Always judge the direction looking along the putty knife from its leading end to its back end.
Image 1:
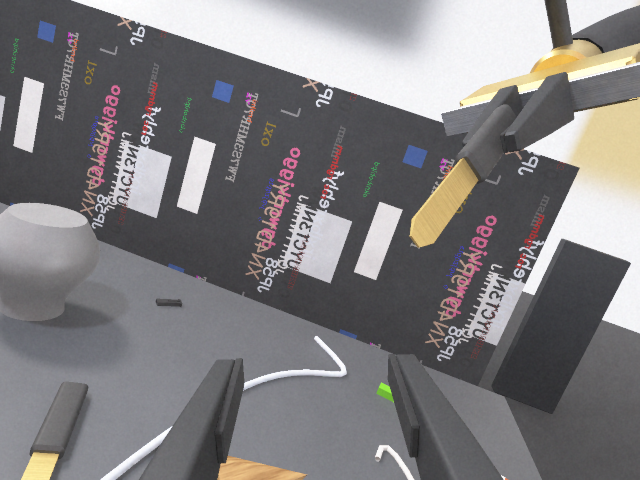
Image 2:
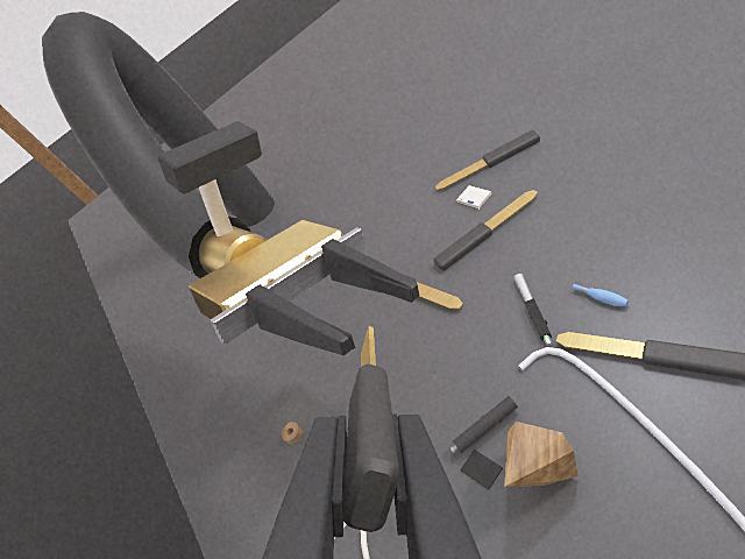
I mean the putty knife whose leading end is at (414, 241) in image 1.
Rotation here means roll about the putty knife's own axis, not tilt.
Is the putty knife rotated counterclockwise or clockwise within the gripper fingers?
counterclockwise

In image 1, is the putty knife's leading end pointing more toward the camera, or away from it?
toward

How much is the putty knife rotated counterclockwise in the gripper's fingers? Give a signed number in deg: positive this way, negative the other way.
17
